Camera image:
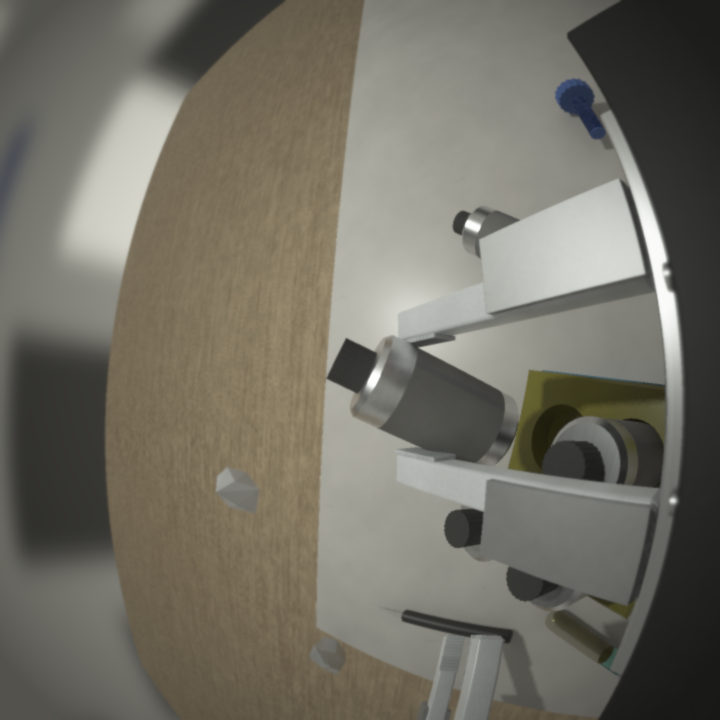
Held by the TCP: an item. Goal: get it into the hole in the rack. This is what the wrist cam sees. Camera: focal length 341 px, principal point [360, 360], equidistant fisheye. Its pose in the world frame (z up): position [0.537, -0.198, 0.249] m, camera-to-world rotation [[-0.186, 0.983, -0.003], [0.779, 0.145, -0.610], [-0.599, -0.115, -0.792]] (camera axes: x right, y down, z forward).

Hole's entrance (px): [558, 440]
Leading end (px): [495, 434]
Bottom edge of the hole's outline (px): [555, 476]
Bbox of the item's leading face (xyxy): [474, 402, 518, 468]
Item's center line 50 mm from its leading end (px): [381, 380]
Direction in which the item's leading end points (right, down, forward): [0.90, 0.44, 0.08]
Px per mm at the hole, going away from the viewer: 1.7
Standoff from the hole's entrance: 45 mm
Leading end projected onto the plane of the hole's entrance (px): [558, 437]
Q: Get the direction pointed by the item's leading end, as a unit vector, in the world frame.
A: [0.26, 0.72, -0.65]
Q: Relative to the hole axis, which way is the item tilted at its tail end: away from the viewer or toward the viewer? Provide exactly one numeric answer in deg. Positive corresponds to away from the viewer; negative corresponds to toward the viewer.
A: 13.4
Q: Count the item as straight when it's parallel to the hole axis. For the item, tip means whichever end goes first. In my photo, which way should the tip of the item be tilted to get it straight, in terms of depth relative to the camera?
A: Away from the camera
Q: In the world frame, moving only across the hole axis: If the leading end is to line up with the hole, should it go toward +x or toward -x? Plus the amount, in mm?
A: +x, 1 mm
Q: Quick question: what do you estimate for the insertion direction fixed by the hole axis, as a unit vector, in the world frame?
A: [0.00, 0.52, -0.86]
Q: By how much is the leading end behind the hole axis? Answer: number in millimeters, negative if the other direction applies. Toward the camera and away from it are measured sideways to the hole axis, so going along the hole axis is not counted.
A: 0
